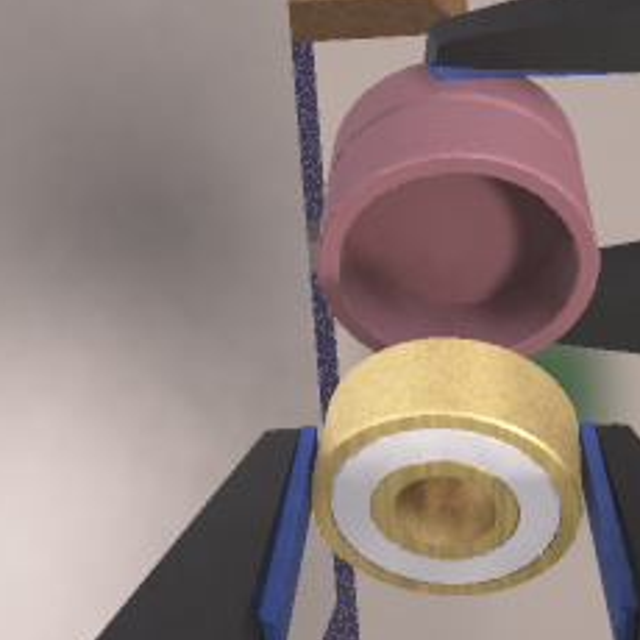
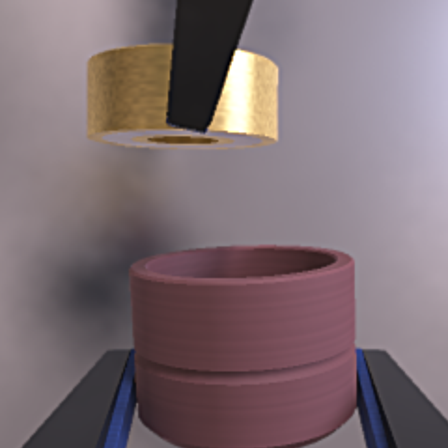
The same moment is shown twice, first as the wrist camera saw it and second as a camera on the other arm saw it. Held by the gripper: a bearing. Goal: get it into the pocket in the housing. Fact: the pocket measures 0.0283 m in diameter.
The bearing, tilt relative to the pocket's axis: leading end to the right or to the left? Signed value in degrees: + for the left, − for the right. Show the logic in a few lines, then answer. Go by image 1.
Leading end at (452, 435)
10 mm back along its center line: (445, 506)
If it were straight, that would be at (453, 510)
The difference has a component of 7.9 px to the left
At about 9.87 px/mm, that's 7.9 / 9.87 = 0.8 mm
Its back end leans asin(0.8 / 10) = 5° that way, so its leading end points to the right
So: -5

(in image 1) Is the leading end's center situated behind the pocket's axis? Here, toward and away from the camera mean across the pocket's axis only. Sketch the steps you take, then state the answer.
Image 1: leading end at (452, 435), pocket at (458, 273)
Image 2: leading end at (183, 140), pocket at (241, 260)
Let g be the gap along the axis, d the offset away from image 1's camera, and s the offset to the right in image 1
s ≈ -1.1 mm
In image 1 it looks 17.6 mm out along the axis: 0.64 g + 0.77 d + 0.01 s = 17.6
In image 2 it looks 18.0 mm out along the axis: 0.99 g - 0.02 d - 0.16 s = 18.0
Solving: g = 18.2 mm, d = 7.8 mm
So: yes

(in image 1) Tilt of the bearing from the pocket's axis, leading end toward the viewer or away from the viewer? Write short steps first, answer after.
Leading end at (452, 435)
10 mm back along its center line: (445, 506)
If it were straight, that would be at (453, 510)
The difference has a component of 3.6 px toward the viewer
At about 6.17 px/mm, that's 3.6 / 6.17 = 0.6 mm
Its back end leans asin(0.6 / 10) = 3° that way, so its leading end points away from the viewer
So: away
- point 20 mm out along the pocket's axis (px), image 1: (461, 397)
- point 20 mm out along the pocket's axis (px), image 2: (236, 125)
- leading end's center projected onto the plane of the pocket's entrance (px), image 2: (189, 262)
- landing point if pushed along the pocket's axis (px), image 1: (450, 323)
